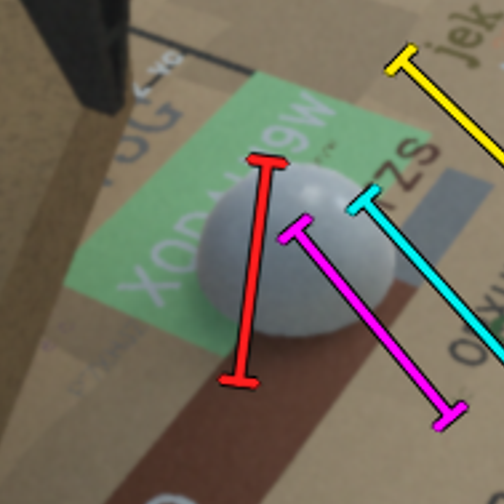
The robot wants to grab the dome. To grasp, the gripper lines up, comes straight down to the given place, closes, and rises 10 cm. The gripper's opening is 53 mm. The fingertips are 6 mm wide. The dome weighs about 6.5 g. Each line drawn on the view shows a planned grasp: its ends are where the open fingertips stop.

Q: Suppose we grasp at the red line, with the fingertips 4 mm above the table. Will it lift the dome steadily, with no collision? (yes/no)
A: yes
